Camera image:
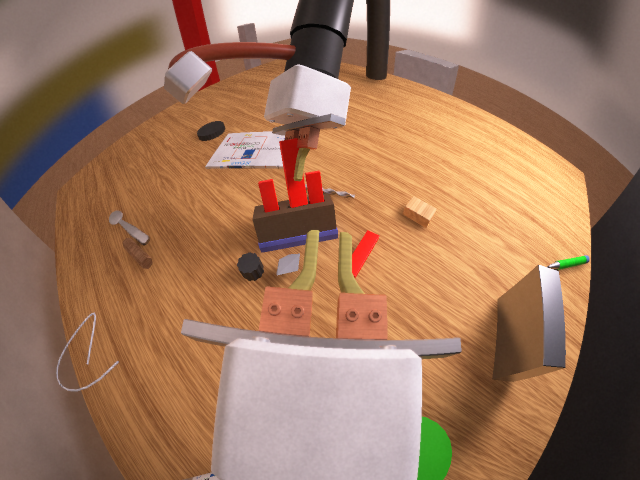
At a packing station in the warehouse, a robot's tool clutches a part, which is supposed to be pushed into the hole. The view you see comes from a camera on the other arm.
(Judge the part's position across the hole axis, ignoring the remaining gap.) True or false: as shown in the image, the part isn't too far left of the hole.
True
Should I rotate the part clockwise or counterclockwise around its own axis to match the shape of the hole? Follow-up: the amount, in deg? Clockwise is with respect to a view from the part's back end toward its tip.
Can't tell exactly from this view: somewhere between 22 degrees clockwise and 6 degrees counterclockwise. I'd look again from closer, or from another side.
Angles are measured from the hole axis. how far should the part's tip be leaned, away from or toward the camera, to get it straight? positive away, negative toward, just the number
+8°
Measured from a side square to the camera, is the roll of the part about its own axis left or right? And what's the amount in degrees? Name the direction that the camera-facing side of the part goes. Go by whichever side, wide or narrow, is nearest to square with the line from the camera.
Hard to tell from this view: probably between 7 degrees left and 21 degrees right. I'd look again from closer, or from another side.
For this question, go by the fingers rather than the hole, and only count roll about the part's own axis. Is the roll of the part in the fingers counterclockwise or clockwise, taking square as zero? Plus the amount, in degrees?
Hard to tell from this view: probably between 22 degrees clockwise and 6 degrees counterclockwise. A closer look or another angle would help.
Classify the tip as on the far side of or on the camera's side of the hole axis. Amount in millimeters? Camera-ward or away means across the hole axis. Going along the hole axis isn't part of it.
Hard to tell from this view: somewhere between 51.0 mm to the camera's side and 39.0 mm to the camera's side. I'd look again from closer, or from another side.
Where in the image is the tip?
[299, 205]
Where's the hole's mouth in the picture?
[294, 205]
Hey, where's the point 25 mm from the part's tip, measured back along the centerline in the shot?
[294, 177]
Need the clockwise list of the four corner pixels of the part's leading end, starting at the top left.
[290, 206], [305, 203], [307, 204], [292, 208]
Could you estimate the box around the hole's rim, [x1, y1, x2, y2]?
[286, 202, 301, 208]
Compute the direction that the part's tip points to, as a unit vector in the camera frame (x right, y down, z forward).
[0.13, 0.90, 0.41]
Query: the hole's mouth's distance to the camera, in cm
26.6 cm
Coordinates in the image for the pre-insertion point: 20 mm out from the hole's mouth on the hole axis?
[290, 187]
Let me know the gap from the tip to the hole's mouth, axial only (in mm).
16.7
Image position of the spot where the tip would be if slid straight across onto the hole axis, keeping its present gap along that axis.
[291, 190]
